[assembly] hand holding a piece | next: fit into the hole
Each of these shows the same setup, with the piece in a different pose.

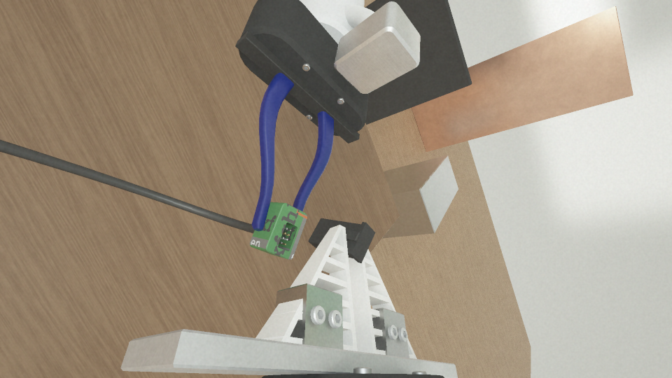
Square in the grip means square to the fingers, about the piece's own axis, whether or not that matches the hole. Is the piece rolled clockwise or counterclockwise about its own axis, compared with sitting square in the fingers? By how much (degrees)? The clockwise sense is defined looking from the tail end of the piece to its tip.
11.8° clockwise
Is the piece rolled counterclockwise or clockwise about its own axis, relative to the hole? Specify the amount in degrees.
11.8° clockwise
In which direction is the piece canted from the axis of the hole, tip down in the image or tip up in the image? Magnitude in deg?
1.5° up
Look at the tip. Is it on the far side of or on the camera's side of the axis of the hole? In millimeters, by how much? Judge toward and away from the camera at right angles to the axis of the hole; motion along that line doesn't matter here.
3 mm to the far side
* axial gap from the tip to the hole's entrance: 19 mm

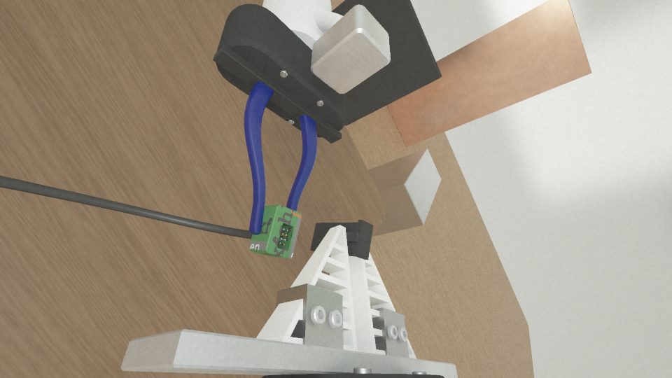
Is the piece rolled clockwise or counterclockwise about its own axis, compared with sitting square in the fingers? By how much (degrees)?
4.0° counterclockwise
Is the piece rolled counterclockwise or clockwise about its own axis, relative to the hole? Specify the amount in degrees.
0.0°
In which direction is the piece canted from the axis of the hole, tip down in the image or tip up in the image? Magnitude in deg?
0.1° up
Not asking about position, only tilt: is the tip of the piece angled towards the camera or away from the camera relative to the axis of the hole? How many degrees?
0.0°
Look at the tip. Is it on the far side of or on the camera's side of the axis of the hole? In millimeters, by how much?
0 mm
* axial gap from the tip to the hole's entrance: 24 mm
